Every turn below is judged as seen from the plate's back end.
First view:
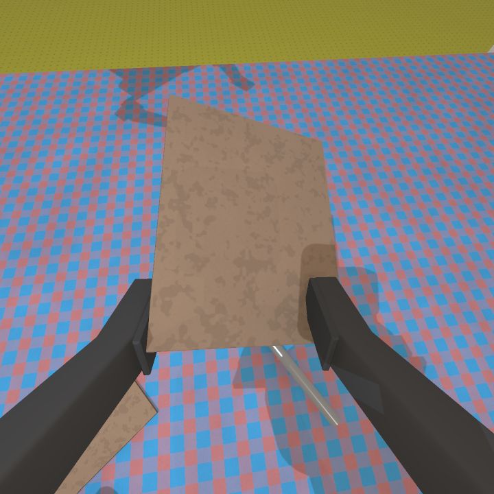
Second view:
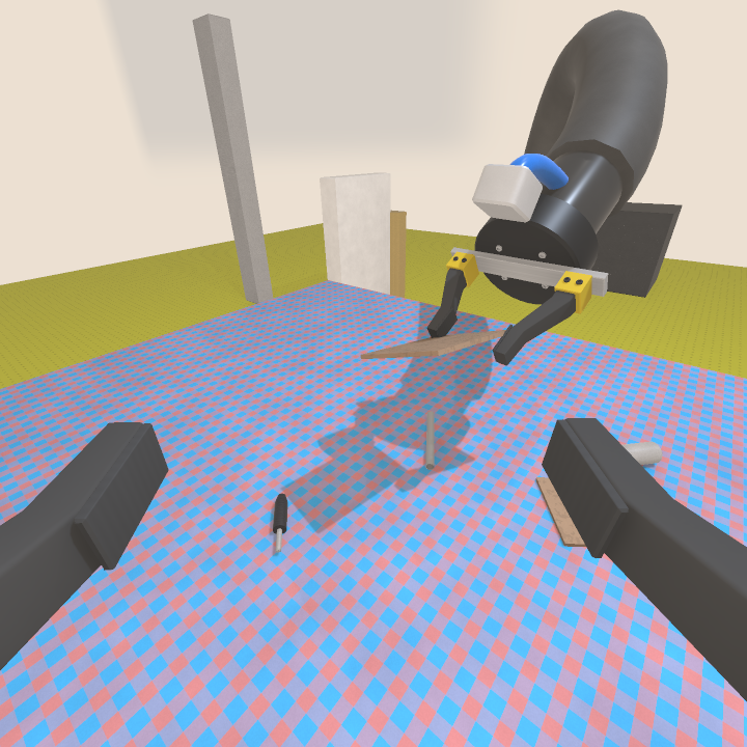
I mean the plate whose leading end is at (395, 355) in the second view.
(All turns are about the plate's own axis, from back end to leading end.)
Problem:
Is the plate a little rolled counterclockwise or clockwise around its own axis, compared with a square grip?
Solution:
clockwise

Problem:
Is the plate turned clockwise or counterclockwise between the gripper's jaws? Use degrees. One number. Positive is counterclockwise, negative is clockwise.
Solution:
-21

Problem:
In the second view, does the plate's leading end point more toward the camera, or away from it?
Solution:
toward
